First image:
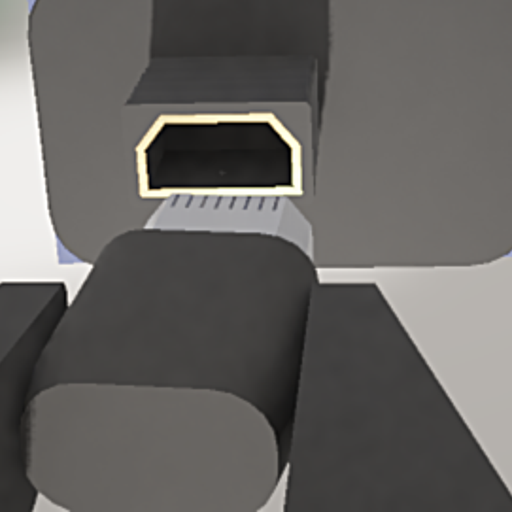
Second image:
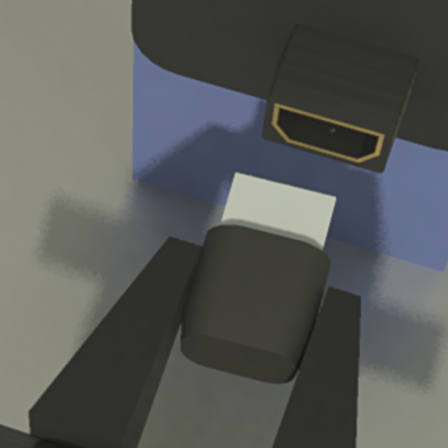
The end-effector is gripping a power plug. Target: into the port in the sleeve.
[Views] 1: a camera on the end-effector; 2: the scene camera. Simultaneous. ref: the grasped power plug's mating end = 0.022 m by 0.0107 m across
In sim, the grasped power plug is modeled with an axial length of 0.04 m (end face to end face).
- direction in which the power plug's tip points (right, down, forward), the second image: [0.28, -0.90, 0.34]

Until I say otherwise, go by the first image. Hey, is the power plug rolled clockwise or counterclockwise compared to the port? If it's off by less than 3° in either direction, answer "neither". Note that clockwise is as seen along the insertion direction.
neither

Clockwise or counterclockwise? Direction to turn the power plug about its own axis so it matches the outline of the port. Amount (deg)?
1° counterclockwise

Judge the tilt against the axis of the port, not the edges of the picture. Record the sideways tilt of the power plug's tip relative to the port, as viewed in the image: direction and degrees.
Right, 4°
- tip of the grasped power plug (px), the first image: x=230, y=229
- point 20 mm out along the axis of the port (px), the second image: x=299, y=211
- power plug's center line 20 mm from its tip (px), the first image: x=196, y=322

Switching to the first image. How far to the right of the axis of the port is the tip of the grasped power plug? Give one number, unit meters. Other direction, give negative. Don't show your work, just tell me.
0.0044

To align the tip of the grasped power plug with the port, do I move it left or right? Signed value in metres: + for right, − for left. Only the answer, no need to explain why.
-0.0044
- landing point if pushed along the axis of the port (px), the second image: x=308, y=126

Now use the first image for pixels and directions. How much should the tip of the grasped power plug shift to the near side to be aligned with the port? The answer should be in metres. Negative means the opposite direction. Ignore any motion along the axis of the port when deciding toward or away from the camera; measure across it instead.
0.0004
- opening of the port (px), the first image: x=218, y=155
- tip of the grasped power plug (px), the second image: x=283, y=196
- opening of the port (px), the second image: x=326, y=135

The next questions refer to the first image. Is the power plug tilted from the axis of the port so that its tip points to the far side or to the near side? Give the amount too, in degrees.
1° to the near side
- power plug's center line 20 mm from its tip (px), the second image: x=261, y=276
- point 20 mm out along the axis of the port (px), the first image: x=197, y=223
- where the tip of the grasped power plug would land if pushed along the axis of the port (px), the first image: x=246, y=165

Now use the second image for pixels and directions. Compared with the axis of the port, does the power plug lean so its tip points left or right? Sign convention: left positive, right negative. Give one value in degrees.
4

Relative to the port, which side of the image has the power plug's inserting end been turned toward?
Left
